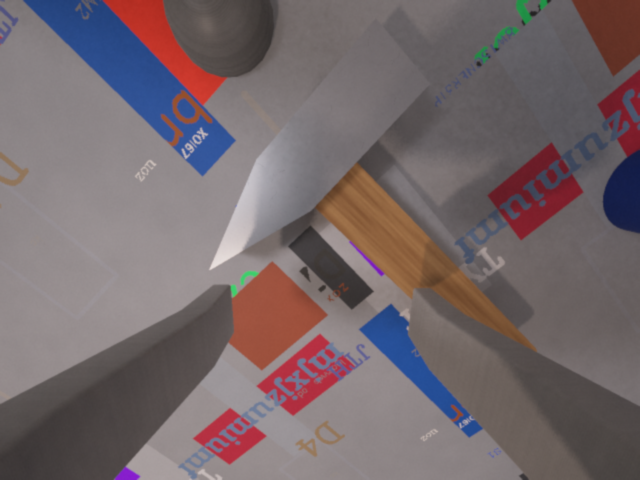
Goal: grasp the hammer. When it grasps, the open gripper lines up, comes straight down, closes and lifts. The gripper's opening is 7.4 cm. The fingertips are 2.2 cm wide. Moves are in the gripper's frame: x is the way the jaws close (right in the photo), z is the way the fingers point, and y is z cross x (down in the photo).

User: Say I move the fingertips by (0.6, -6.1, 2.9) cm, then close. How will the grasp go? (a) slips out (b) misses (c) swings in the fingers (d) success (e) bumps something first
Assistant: e
